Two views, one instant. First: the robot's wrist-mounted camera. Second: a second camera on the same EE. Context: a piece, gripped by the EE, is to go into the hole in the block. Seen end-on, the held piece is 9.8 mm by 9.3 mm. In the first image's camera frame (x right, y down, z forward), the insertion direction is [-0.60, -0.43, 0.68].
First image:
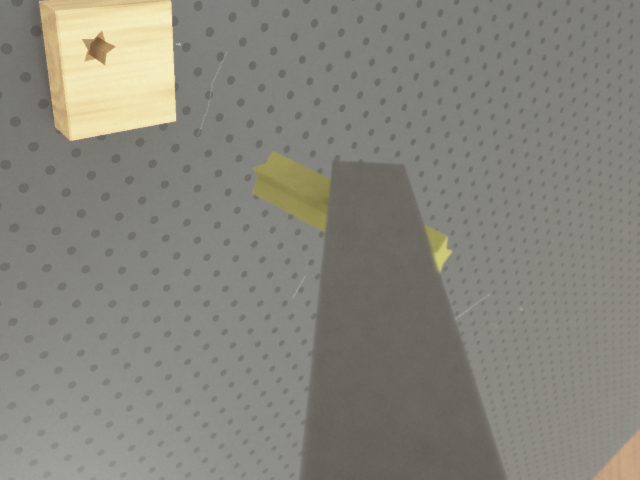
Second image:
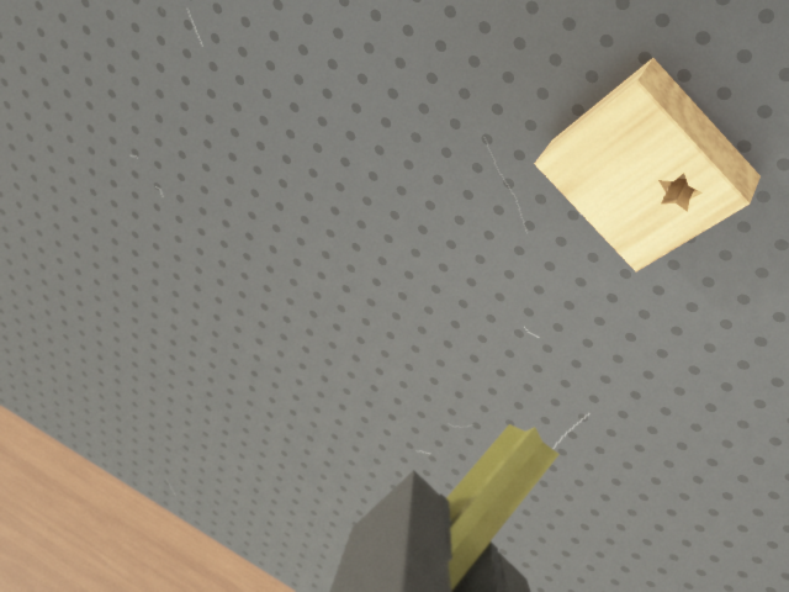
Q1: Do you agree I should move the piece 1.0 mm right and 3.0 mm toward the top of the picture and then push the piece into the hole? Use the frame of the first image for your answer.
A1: No. Tilt the piece's rear end 13.6 deg left and 5.3 deg toward the top of the picture, pivoting on its tip. Then make that move, and guide it straight in.
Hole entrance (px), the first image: (97, 48)
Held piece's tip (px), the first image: (266, 174)
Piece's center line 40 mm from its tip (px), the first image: (427, 256)
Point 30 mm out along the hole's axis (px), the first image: (142, 77)
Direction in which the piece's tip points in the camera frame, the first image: [-0.77, -0.42, 0.49]
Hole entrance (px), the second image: (678, 192)
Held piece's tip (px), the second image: (533, 444)
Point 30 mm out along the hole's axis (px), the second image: (643, 261)
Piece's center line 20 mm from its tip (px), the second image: (461, 532)
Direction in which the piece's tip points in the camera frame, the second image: [0.63, -0.60, 0.49]
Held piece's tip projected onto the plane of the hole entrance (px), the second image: (672, 181)
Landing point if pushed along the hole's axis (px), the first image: (96, 59)
